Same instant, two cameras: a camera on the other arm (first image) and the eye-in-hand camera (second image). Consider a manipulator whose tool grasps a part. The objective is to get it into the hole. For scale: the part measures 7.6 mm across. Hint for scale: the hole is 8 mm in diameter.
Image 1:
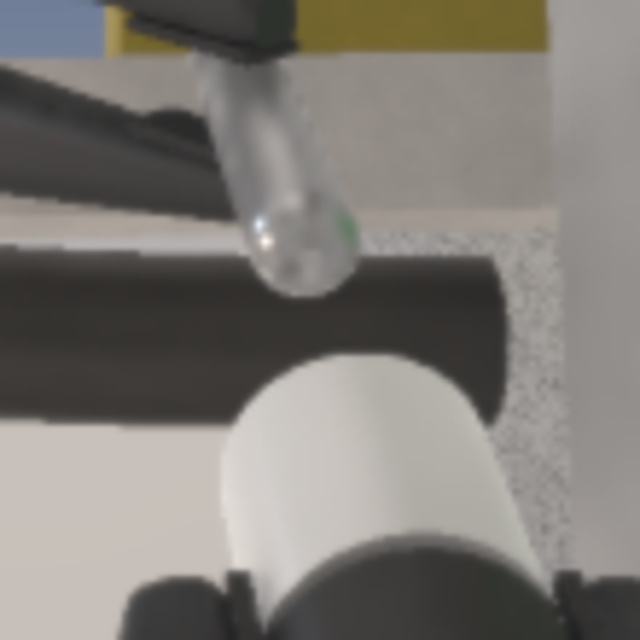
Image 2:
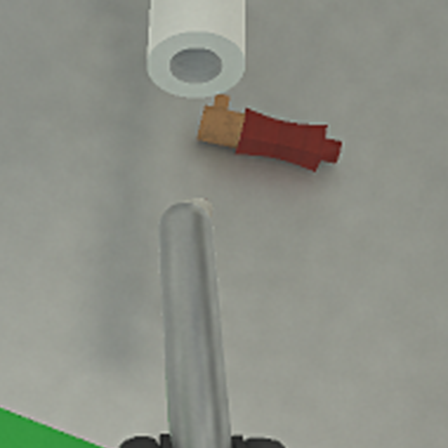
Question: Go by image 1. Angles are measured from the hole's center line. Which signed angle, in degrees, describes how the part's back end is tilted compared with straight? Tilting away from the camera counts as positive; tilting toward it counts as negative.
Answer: +5°
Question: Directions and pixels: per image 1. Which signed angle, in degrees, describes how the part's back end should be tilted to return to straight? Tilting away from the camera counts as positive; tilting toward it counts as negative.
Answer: -5°
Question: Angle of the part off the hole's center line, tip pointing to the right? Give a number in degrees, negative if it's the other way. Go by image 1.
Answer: 1
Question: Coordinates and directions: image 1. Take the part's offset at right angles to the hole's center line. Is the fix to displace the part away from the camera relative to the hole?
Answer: Yes
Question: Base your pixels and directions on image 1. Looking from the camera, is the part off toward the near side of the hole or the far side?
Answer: Near side
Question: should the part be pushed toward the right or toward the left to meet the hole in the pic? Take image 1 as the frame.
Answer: toward the left
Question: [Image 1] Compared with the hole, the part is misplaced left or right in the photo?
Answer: Right
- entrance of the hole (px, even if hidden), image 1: (354, 472)
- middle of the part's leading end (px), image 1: (311, 259)
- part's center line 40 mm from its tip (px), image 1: (245, 88)
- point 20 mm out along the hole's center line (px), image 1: (306, 308)
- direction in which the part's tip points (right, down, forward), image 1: [0.00, 0.31, -0.95]
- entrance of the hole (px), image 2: (195, 66)
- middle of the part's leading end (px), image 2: (183, 206)
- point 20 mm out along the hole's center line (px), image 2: (192, 174)
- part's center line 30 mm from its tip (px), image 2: (198, 412)
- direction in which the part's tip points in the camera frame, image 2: [0.00, -0.87, 0.49]
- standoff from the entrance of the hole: 25 mm
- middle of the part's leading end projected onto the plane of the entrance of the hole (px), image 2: (188, 69)
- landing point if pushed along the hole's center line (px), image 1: (372, 456)
